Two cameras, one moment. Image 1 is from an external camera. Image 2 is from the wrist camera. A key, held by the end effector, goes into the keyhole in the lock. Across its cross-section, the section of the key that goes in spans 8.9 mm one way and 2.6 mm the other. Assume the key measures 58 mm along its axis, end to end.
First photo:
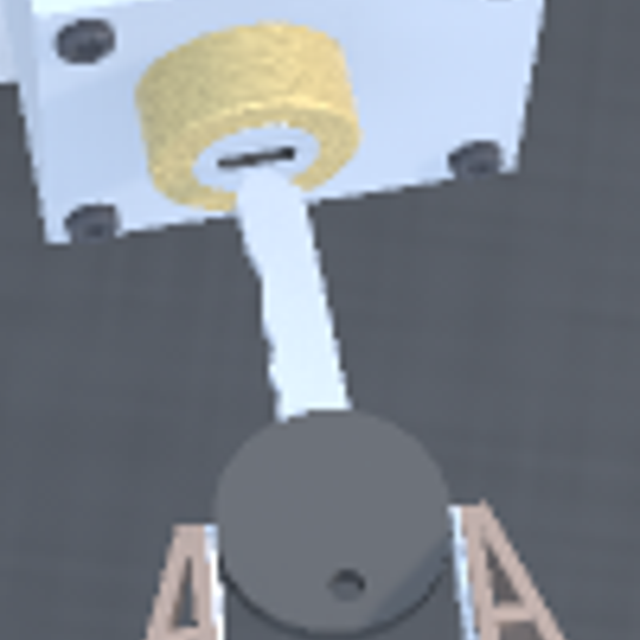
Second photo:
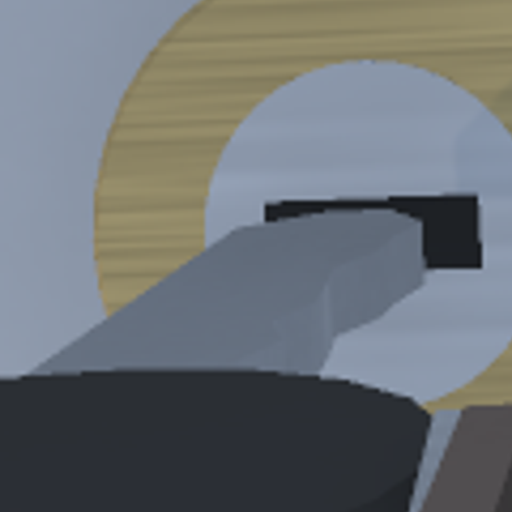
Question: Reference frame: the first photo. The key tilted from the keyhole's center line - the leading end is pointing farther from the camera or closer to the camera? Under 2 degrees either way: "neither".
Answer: neither
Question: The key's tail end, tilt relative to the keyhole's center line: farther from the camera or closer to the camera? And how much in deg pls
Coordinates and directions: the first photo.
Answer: 0 degrees
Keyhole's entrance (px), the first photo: (256, 158)
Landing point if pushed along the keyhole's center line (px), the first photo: (255, 159)
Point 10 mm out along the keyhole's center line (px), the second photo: (312, 284)
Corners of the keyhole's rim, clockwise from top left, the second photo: (263, 202), (478, 193), (482, 267), (268, 275)
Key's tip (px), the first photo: (259, 176)
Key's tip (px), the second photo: (360, 241)
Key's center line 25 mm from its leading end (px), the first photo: (300, 371)
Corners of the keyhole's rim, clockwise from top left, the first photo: (216, 158), (296, 145), (295, 158), (215, 171)
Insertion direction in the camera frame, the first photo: [-0.18, -0.94, 0.28]
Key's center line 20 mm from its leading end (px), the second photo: (225, 350)
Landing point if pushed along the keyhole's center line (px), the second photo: (373, 230)
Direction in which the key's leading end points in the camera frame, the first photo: [-0.18, -0.94, 0.28]
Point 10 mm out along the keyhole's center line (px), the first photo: (272, 235)
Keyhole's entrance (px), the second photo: (372, 234)
